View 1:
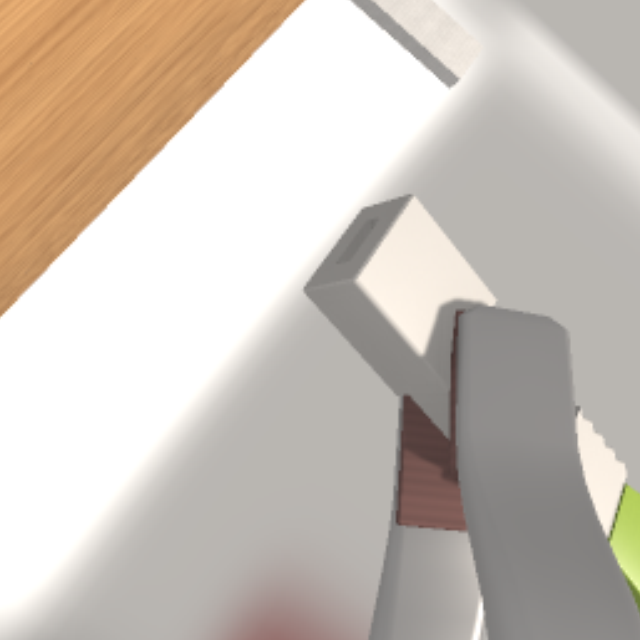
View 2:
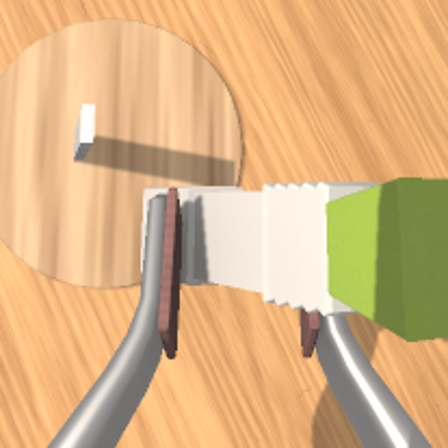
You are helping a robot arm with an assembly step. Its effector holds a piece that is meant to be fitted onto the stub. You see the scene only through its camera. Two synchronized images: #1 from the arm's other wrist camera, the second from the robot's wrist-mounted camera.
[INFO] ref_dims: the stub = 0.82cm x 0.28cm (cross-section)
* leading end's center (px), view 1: (358, 240)
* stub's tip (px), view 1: (467, 67)
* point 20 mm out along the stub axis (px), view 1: (568, 159)
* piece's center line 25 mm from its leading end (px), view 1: (460, 361)
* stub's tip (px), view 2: (87, 123)
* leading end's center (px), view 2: (167, 230)
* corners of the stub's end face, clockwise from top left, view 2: (82, 104), (95, 104), (93, 142), (80, 142)
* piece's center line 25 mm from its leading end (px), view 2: (225, 235)
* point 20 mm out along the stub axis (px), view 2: (92, 111)
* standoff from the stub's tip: 4.4 mm
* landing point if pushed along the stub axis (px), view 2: (164, 229)
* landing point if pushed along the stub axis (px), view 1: (334, 220)
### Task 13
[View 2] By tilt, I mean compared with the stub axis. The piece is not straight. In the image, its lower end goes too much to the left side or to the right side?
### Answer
left
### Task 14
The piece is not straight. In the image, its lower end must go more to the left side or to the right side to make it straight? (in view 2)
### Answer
right
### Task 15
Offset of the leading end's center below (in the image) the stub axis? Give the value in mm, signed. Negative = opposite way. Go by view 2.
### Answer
22.0
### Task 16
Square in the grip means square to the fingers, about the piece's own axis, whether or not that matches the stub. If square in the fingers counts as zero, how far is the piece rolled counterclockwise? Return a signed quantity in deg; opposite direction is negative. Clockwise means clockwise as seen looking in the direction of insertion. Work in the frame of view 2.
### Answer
0
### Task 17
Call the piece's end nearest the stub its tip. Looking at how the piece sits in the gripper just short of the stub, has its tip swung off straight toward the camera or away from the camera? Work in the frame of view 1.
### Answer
Its tip has swung 12° toward the camera.
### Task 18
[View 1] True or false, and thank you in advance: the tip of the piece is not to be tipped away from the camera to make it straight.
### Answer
False
